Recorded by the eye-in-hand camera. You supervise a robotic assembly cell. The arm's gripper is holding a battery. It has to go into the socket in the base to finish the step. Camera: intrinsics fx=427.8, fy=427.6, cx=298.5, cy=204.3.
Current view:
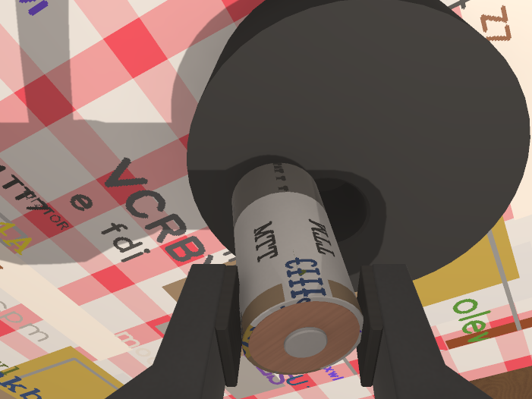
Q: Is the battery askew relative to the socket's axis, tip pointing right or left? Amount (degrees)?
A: left, 10°
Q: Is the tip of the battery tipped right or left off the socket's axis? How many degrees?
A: left, 10°
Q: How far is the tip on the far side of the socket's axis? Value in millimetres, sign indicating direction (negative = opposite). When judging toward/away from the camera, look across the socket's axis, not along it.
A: -10.1
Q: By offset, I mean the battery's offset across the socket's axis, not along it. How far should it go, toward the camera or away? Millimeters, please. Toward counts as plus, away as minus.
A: -10.1 mm
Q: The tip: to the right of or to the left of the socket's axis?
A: left
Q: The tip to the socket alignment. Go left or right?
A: right
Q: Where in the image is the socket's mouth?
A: (325, 215)
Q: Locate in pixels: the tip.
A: (275, 199)
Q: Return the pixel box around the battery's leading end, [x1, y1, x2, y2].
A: [232, 162, 317, 232]
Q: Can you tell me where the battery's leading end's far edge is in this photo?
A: (277, 232)
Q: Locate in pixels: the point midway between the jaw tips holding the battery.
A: (299, 295)
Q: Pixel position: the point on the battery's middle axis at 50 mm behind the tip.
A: (305, 340)
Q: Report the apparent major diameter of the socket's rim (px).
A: 84 px
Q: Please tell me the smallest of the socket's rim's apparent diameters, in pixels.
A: 65 px
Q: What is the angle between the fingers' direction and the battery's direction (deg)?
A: 10°
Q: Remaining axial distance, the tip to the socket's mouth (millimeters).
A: 5.1 mm
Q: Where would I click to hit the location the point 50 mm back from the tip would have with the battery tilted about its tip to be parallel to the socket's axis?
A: (265, 342)
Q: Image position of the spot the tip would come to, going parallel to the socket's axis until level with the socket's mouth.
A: (276, 189)
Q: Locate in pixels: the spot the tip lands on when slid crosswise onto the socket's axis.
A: (326, 225)
